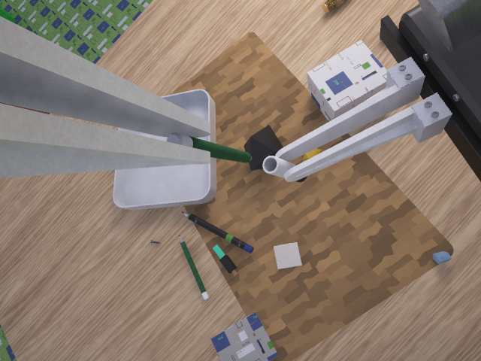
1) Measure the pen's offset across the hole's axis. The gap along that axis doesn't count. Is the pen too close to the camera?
No.
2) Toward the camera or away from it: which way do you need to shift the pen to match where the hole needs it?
Toward
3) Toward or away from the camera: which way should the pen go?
Toward the camera
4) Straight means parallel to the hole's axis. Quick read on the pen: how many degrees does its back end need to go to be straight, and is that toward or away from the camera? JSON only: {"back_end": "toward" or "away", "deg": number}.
{"back_end": "away", "deg": 16}
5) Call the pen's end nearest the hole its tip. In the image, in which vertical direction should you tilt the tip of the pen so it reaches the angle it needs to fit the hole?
Down
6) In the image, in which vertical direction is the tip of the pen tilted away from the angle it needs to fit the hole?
Up
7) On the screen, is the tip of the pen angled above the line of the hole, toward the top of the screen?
Yes
